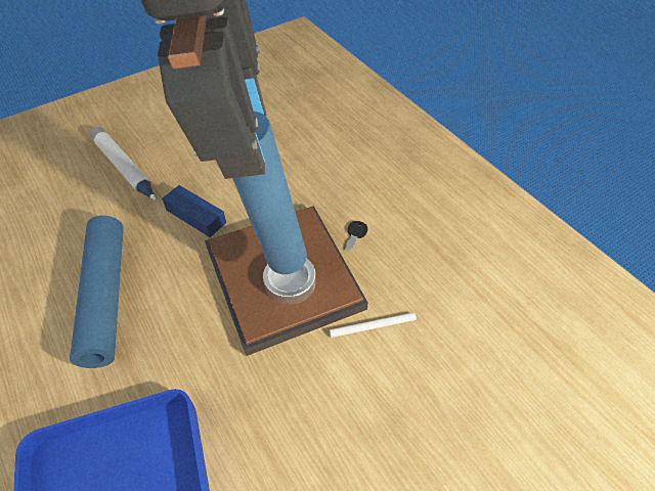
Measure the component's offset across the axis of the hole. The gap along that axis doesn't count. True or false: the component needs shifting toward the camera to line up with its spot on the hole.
False

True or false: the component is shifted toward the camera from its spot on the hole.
True

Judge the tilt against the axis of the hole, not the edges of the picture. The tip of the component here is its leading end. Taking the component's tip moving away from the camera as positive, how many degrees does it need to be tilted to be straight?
-4°

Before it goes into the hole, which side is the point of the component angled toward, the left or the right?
It's angled toward the right.

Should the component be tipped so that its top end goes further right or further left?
right
